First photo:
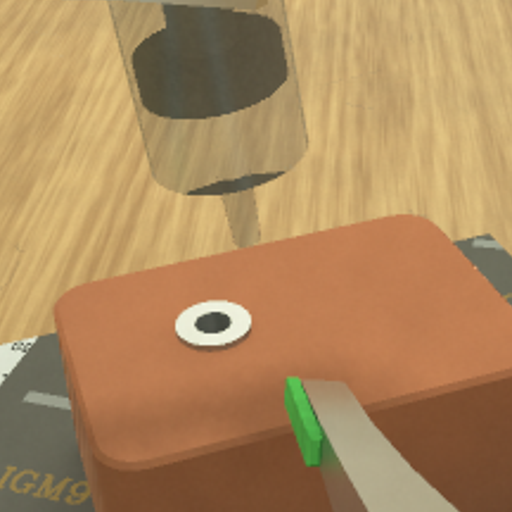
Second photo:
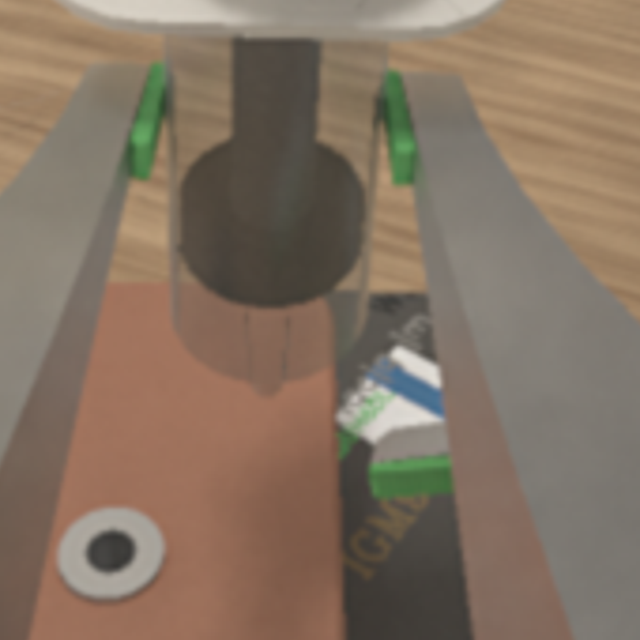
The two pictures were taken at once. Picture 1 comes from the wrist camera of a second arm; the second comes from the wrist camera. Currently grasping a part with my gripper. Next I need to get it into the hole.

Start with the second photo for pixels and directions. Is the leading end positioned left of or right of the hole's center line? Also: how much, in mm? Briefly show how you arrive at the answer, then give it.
Leading end at [266, 382], hole at [111, 551]
Gap along the axis ≈ 27.1 mm
Pushed straight in, it lands at [260, 535]
Its miss has a component of 149.4 px right
Scale that way ≈ 7.8 px/mm
Offset = 149.4 / 7.8 = 19.2 mm
Answer: right, 19.2 mm
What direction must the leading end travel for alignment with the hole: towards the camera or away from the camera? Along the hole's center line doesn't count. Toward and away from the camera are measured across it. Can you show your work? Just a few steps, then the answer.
The second photo: leading end at [266, 382], hole at [111, 551]
The first photo: leading end at [247, 239], hole at [213, 322]
Let g be the gap along the axis, d the offset away from the second photo's camera, and s the offset to the right in the second photo
s ≈ 19.2 mm
In the second photo it looks 17.0 mm out along the axis: 0.62 g + 0.78 d - 0.05 s = 17.0
In the first photo it looks 6.4 mm across the axis (right is positive): 0.96 d + 0.26 s = 6.4
Solving: g = 27.1 mm, d = 1.5 mm
Answer: towards
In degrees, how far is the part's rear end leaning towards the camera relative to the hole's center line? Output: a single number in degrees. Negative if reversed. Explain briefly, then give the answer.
If it were straight, the part would be seen about 44° from end-on
It's seen about 37° from end-on
Its rear end leans 44 - 37 = 7° towards the camera, so its leading end points away from the camera
Answer: 7
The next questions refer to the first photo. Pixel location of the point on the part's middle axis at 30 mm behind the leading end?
[208, 57]
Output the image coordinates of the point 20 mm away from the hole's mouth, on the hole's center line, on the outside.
[203, 224]
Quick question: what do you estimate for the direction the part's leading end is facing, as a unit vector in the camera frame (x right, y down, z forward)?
[0.20, 0.84, 0.50]
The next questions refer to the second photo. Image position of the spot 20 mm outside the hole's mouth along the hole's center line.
[108, 439]
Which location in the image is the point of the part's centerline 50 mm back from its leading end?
[276, 76]
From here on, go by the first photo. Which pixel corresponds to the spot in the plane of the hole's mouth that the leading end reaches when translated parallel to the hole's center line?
[259, 383]
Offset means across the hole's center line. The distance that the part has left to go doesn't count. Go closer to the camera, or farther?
Farther.
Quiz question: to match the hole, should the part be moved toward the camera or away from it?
Away from it
